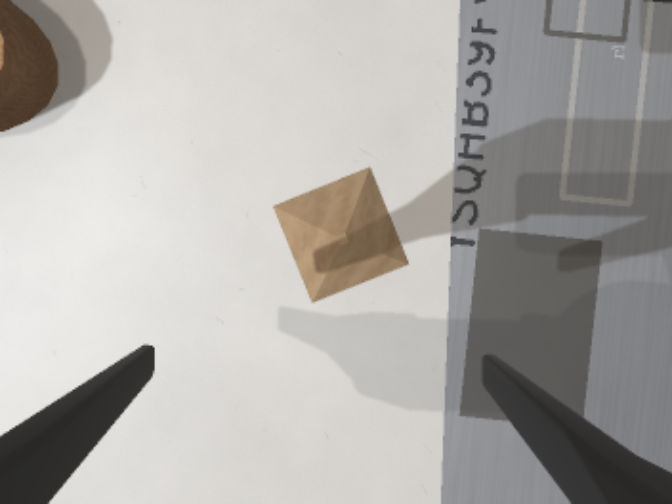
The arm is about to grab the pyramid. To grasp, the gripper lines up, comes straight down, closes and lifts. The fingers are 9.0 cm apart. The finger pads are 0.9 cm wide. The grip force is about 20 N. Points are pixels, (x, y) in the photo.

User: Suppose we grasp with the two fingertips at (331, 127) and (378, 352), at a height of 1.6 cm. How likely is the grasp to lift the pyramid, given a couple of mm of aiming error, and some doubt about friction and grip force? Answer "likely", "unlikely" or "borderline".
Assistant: unlikely
